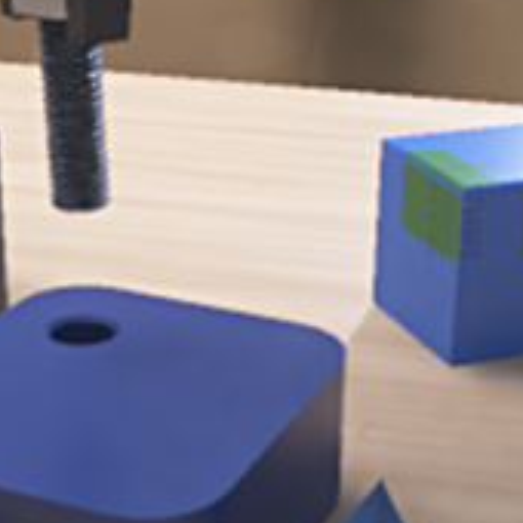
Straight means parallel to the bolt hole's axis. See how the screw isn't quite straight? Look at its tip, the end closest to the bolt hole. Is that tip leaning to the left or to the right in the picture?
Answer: Right

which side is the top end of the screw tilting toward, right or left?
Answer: left

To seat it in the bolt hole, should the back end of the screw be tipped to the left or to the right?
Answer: right
